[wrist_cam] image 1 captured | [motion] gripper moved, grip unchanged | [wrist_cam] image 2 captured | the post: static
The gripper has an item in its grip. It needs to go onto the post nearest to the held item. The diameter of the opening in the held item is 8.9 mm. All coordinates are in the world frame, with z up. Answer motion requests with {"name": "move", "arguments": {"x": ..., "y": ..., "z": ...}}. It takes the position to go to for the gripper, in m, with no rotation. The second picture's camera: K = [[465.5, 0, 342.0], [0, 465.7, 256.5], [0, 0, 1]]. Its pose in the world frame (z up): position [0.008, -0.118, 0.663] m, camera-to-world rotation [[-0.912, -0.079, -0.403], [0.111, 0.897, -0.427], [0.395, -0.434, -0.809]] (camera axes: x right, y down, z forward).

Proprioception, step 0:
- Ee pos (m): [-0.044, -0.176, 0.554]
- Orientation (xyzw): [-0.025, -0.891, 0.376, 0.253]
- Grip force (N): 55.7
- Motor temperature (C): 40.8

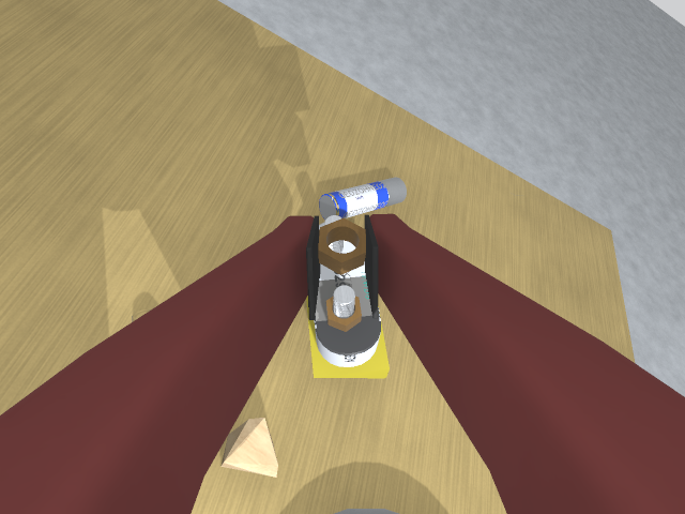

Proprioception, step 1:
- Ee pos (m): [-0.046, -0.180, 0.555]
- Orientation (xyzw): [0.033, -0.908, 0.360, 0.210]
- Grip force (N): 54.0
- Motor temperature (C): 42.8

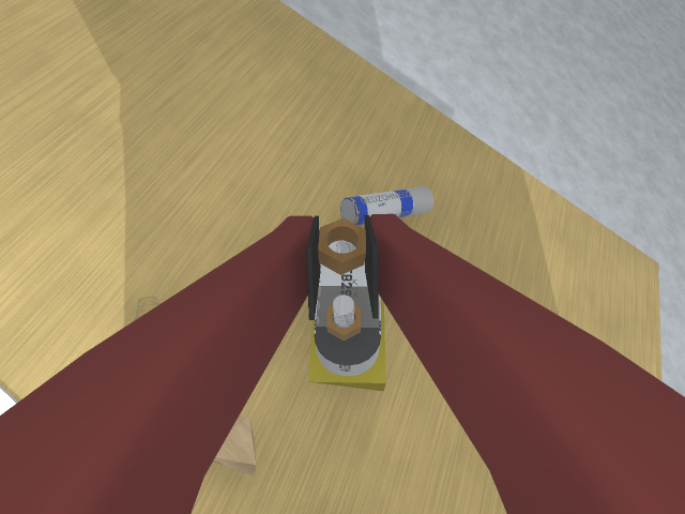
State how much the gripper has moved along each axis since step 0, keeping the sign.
[-0.002, -0.004, 0.001]
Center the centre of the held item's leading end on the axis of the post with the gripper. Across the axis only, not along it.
{"name": "move", "arguments": {"x": -0.046, "y": -0.181, "z": 0.555}}
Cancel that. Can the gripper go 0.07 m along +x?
{"name": "move", "arguments": {"x": 0.024, "y": -0.180, "z": 0.555}}
